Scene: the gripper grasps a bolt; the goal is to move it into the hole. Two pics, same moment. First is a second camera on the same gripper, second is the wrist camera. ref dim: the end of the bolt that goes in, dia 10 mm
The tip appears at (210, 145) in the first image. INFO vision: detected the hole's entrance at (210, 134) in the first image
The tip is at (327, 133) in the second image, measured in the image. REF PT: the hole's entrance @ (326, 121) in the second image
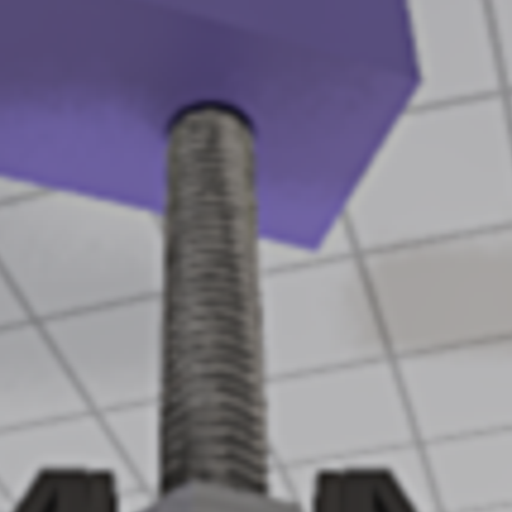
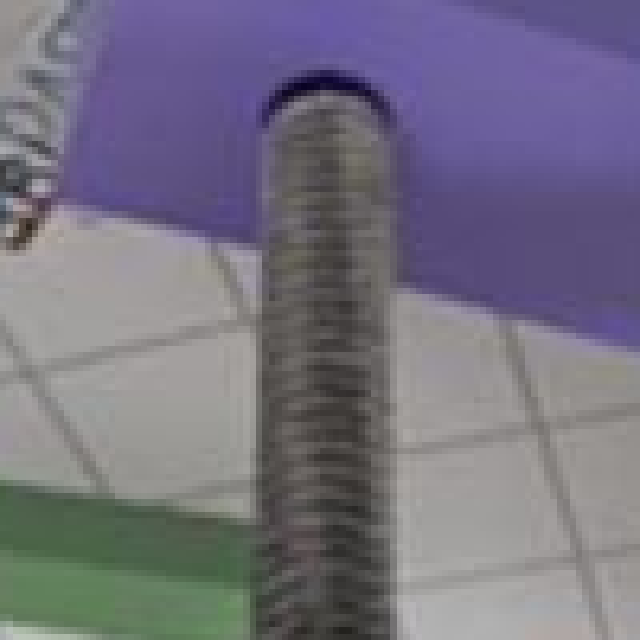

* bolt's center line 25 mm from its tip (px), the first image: (211, 294)
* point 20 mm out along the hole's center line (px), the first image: (210, 264)
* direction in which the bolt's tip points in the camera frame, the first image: [-0.01, -0.77, 0.63]
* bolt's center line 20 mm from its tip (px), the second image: (325, 332)
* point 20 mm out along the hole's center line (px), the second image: (327, 294)
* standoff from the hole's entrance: 1.7 mm
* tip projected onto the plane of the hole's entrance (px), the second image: (327, 120)
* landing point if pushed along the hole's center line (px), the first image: (210, 135)

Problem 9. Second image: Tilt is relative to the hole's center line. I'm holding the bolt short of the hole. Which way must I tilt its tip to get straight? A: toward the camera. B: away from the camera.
B

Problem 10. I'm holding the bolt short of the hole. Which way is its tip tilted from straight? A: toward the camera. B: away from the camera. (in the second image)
A
